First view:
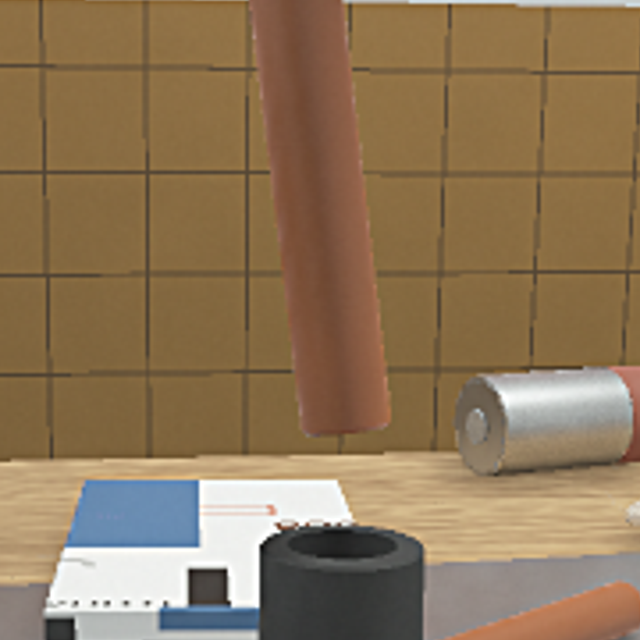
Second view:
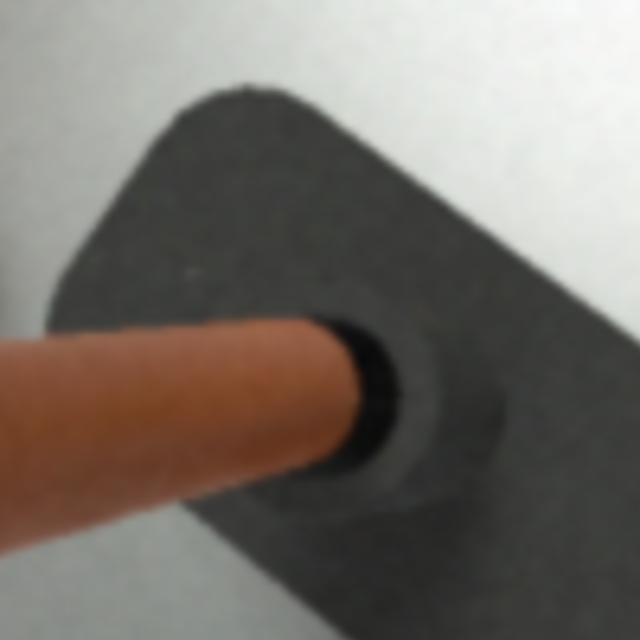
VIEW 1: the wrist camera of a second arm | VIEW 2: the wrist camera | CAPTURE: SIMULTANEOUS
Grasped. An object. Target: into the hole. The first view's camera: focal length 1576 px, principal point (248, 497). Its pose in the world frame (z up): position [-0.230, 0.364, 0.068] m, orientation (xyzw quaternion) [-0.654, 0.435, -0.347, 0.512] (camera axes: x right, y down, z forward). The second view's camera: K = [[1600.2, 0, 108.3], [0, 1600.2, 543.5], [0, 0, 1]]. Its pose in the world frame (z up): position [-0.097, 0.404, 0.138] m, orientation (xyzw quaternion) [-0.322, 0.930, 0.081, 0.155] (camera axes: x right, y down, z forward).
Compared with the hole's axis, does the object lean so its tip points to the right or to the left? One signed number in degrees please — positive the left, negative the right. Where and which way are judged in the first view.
-8
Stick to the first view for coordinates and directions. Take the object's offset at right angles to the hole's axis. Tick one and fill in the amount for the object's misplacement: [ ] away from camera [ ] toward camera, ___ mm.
Toward camera, 0.8 mm
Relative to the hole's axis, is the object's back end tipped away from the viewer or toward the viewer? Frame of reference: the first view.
Away
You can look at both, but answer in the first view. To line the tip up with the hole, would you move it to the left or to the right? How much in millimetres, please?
0.2 mm left
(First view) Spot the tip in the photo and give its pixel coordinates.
(347, 429)
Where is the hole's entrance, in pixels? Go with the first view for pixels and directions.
(342, 544)
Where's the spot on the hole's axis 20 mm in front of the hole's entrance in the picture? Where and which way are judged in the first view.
(346, 359)
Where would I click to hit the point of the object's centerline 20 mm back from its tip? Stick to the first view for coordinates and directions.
(324, 238)
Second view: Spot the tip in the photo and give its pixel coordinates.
(289, 392)
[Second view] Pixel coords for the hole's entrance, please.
(318, 398)
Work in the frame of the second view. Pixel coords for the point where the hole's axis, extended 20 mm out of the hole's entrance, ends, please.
(247, 386)
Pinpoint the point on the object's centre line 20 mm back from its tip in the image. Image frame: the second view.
(157, 417)
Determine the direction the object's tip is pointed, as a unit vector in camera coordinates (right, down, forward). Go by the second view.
[0.46, -0.15, 0.88]
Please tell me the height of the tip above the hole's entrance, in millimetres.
12.7
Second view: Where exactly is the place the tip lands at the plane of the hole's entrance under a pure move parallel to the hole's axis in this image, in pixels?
(330, 398)
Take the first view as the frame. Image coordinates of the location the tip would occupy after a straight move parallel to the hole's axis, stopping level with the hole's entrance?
(344, 546)
